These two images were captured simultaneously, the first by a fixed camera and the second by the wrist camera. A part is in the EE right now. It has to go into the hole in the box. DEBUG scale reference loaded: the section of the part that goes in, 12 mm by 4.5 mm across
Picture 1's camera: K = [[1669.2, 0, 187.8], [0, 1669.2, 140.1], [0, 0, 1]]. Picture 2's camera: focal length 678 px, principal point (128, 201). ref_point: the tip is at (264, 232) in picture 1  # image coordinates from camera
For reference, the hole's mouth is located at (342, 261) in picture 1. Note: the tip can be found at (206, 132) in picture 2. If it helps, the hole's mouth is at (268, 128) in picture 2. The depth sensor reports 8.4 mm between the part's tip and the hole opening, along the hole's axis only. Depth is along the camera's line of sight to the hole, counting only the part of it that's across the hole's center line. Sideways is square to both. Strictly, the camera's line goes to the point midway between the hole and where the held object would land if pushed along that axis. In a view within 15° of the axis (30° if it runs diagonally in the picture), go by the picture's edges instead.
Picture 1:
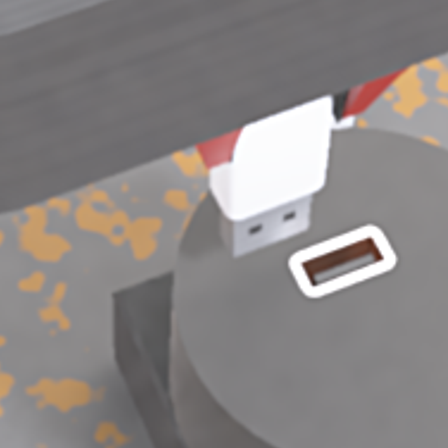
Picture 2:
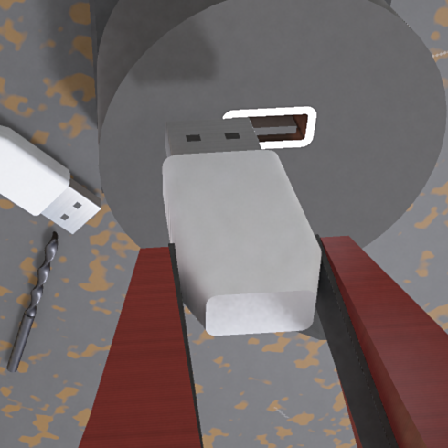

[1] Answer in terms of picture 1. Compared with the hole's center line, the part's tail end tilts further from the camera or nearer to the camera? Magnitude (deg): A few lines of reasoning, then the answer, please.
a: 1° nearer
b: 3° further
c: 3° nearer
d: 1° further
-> If it were straight, the part would be seen about 29° from end-on
It's seen about 32° from end-on
Its tail end leans 32 - 29 = 3° further from the camera, so its tip points nearer to the camera
Final answer: b

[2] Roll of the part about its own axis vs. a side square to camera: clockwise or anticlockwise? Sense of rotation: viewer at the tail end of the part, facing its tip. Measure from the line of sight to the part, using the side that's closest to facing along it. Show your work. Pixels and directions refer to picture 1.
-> Across its tip, its midline runs from (226, 246) to (301, 217)
Square to the camera, that would run from (222, 229) to (305, 234)
So it's rolled about 29° anticlockwise
Final answer: Anticlockwise

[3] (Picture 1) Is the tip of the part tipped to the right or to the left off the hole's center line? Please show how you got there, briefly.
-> Tip at (264, 232)
20 mm back along its center line: (269, 153)
If it were straight, that would be at (274, 160)
The difference has a component of 6.2 px to the left
At about 7.47 px/mm, that's 6.2 / 7.47 = 0.8 mm
Its tail end leans asin(0.8 / 20) = 2° that way, so its tip points to the right
Final answer: Right

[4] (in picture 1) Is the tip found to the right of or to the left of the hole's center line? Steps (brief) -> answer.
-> Tip at (264, 232), hole at (342, 261)
Gap along the axis ≈ 8.4 mm
Pushed straight in, it lands at (260, 259)
Its miss has a component of 81.3 px to the left
Scale that way ≈ 6.76 px/mm
Offset = 81.3 / 6.76 = 12.0 mm
Final answer: Left

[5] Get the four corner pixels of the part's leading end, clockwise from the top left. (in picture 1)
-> (219, 234), (294, 205), (308, 229), (232, 259)

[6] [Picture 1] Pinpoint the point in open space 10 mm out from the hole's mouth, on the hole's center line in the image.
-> (349, 228)

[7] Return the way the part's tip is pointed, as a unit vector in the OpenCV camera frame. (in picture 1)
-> [0.00, 0.58, 0.82]

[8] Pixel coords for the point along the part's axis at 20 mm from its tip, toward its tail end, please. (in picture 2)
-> (229, 209)

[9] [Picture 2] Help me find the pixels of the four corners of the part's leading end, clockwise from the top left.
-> (164, 120), (249, 115), (247, 143), (165, 148)

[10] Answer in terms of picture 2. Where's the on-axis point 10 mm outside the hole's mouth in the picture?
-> (282, 163)

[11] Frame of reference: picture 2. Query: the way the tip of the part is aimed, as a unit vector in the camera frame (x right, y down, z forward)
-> [-0.04, -0.55, 0.84]

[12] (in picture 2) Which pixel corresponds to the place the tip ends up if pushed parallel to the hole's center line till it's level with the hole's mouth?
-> (199, 104)
